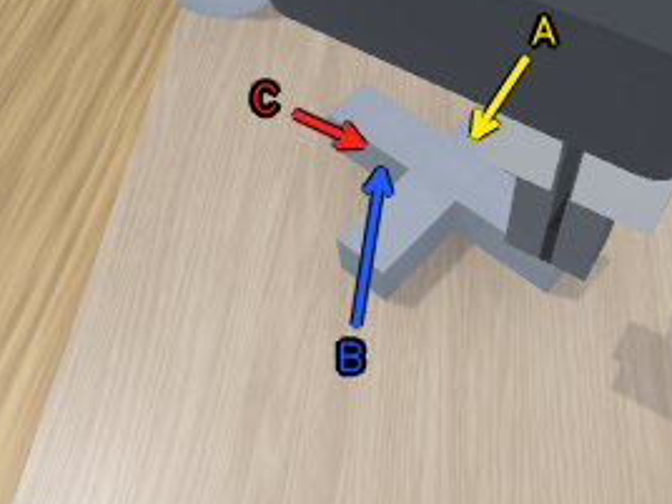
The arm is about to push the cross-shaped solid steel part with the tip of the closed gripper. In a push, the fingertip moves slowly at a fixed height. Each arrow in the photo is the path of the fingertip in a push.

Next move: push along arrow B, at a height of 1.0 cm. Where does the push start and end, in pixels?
From (356, 323) to (381, 171)

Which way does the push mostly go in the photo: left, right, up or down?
up

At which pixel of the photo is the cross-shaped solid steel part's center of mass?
(450, 182)

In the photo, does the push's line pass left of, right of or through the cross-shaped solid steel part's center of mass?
Left of it

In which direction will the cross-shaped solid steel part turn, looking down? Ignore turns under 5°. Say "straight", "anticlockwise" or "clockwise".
clockwise
